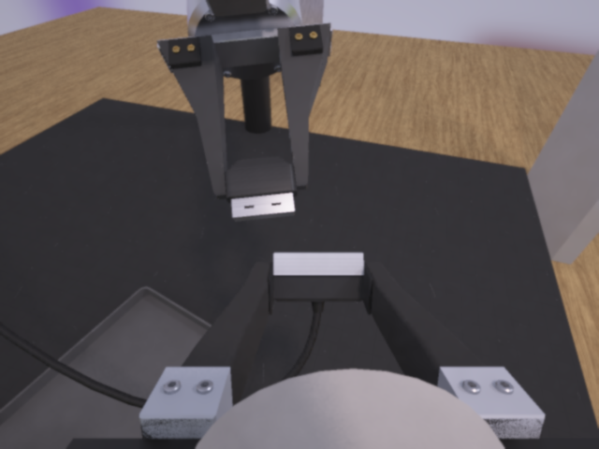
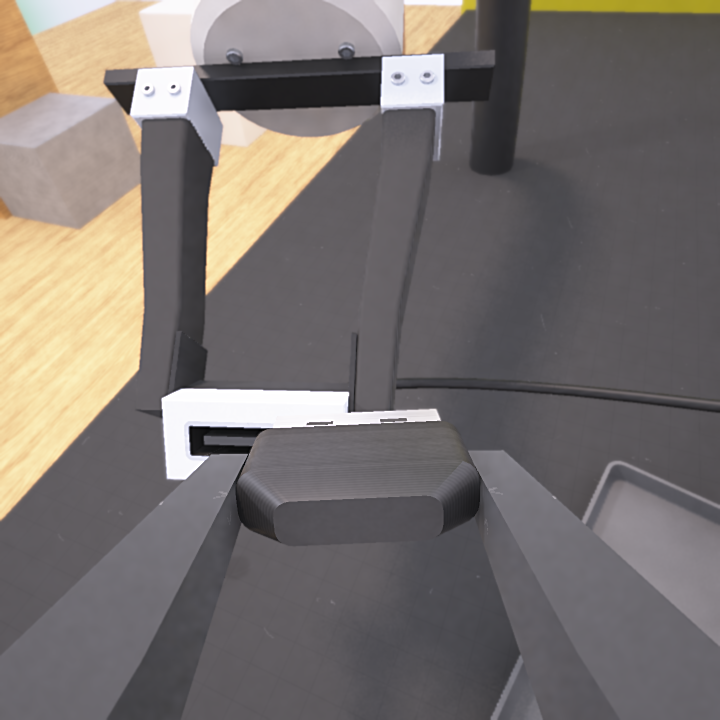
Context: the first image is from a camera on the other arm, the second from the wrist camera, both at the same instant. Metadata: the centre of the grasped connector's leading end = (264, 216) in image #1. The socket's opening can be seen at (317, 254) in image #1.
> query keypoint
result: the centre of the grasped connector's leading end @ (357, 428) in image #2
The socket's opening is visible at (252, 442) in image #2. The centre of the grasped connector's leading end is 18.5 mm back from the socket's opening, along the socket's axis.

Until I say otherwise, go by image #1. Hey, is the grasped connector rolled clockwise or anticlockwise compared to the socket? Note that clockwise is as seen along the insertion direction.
anticlockwise
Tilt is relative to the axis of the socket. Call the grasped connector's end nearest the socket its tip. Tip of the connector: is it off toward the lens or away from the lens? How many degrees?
Toward the lens, 7°
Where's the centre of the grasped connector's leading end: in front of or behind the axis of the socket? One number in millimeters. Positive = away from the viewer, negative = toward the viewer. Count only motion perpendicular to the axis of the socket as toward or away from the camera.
-9
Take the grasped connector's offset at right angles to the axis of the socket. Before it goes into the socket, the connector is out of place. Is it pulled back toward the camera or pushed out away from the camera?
Pulled back
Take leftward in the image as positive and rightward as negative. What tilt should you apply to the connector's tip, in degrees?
7°
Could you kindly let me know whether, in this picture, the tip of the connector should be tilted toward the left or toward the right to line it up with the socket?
The tip should be tilted toward the left.
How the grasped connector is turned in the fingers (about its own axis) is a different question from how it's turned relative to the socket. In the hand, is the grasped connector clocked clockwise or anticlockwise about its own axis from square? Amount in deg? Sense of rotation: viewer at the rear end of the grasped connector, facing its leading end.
2° anticlockwise
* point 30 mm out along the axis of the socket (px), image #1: (317, 199)
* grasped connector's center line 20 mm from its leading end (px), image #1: (260, 180)
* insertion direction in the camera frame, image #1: [0.00, 0.99, -0.16]
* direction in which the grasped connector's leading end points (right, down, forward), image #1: [0.12, 0.95, -0.27]
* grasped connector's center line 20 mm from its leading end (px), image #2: (358, 480)
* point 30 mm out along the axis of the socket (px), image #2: (201, 495)
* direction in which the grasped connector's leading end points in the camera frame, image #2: [-0.01, -0.29, 0.96]
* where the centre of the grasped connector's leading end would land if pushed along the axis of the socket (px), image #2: (366, 404)
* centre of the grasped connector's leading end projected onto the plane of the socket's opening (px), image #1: (263, 252)
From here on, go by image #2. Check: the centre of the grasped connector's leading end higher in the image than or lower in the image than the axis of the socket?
higher
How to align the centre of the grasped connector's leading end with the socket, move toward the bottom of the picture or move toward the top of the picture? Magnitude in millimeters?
10 mm down
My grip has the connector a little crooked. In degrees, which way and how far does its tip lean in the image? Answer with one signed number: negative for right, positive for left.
7°
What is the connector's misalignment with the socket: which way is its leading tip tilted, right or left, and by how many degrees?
Left, 7 degrees
